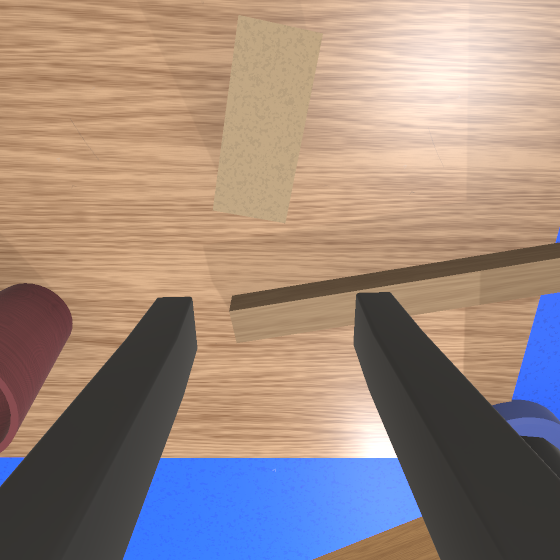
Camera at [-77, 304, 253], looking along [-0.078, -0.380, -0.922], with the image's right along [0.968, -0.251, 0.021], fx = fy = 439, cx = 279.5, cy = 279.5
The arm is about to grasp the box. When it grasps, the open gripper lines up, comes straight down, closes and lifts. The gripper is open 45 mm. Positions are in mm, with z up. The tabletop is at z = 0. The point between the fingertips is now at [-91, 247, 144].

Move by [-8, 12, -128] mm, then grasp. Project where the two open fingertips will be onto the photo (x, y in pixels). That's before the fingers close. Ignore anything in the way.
[211, 195] and [294, 193]

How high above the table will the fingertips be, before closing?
15 mm

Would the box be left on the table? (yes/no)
no
